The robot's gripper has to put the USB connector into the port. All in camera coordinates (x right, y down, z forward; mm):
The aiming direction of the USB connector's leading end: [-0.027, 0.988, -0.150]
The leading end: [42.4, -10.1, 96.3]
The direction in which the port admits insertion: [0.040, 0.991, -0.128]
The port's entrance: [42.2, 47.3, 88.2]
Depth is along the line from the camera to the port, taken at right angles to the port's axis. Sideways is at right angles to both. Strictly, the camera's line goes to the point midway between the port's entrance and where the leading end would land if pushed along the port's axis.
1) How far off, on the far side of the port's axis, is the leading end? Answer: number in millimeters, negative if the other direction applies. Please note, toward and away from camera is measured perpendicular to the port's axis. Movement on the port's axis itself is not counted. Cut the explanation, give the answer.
2
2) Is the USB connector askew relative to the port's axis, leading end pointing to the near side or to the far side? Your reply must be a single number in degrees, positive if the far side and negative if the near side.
-3
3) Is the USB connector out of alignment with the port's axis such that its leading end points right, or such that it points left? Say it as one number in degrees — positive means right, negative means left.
-3
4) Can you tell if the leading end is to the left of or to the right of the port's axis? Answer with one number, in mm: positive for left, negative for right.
-2
